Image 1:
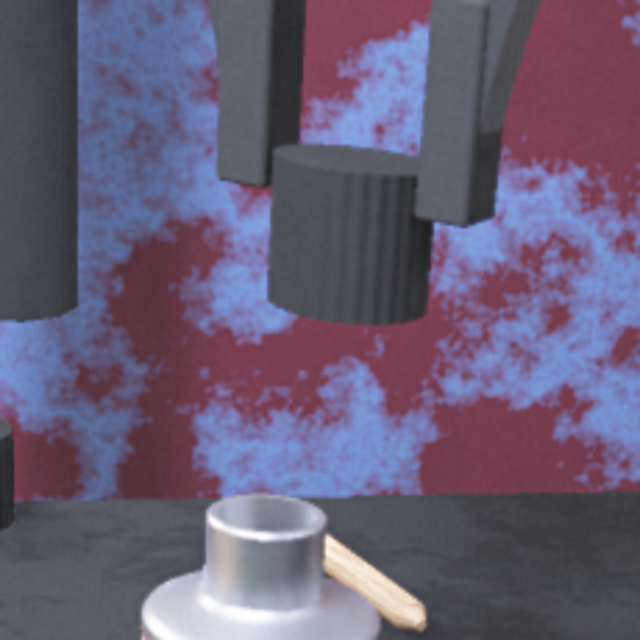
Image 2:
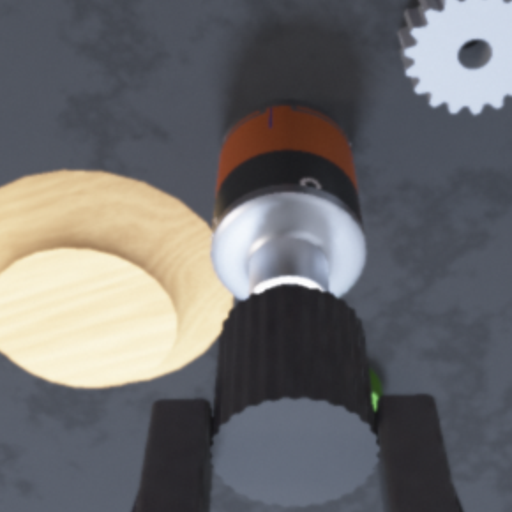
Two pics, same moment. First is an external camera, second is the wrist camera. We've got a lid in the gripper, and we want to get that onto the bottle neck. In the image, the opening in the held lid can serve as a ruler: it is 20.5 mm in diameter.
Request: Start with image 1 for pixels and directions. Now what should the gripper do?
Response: Move the lid 10.6 mm to the left and 19.4 mm nearer to the camera. Then guide it straight on.
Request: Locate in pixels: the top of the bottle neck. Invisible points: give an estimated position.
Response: (267, 514)
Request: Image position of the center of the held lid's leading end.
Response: (347, 304)
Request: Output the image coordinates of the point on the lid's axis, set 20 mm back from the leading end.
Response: (355, 176)
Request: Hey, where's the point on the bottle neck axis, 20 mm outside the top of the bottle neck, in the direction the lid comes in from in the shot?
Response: (273, 389)
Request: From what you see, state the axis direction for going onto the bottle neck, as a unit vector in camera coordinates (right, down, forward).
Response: [-0.12, 0.90, 0.42]
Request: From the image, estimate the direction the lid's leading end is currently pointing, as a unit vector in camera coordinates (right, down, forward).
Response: [-0.12, 0.90, 0.42]
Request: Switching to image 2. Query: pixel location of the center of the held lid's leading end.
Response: (291, 338)
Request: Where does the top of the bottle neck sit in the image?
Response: (289, 307)
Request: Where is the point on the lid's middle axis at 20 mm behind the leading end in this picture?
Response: (294, 440)
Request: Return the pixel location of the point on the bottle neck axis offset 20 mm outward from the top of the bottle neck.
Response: (290, 382)
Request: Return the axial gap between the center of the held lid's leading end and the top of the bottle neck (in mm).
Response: 29.1 mm
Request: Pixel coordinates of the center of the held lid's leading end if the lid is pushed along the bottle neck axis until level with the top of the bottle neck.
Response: (289, 229)
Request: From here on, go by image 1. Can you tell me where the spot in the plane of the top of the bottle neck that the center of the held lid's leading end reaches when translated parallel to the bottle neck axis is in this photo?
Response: (336, 477)
